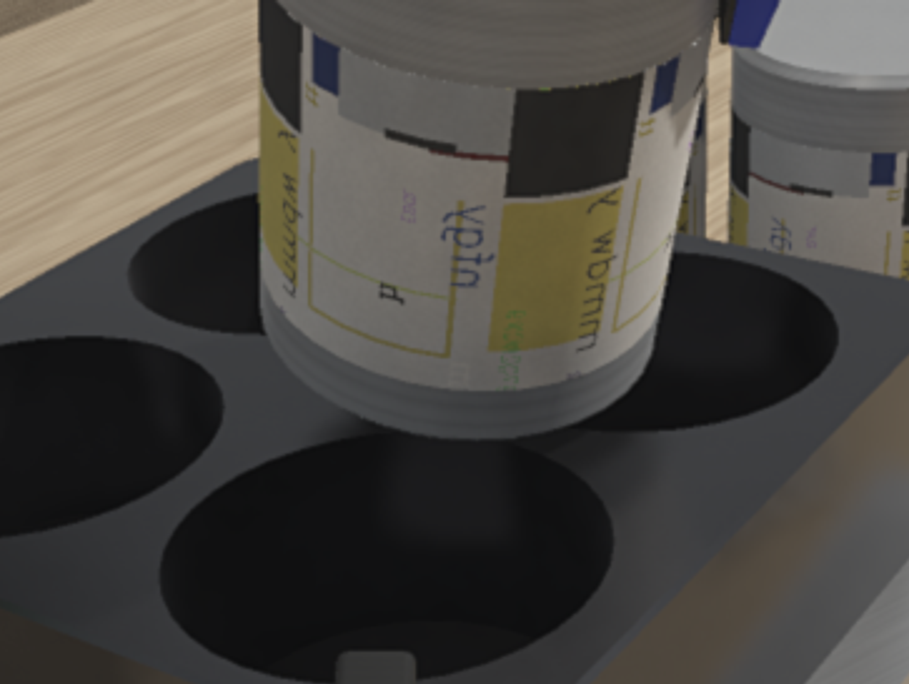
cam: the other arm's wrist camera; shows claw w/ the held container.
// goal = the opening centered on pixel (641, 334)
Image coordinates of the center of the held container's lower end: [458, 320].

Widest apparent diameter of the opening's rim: 390 px
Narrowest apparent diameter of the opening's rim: 180 px
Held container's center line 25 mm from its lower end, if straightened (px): [446, 172]
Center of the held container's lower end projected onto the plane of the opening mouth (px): [462, 375]

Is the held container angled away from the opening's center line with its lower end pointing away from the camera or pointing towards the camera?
Away

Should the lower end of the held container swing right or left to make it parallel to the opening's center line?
Right

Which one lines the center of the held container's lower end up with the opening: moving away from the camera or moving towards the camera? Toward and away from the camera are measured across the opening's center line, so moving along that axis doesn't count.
Away

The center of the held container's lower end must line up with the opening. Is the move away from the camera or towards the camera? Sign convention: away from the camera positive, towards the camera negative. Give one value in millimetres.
+11
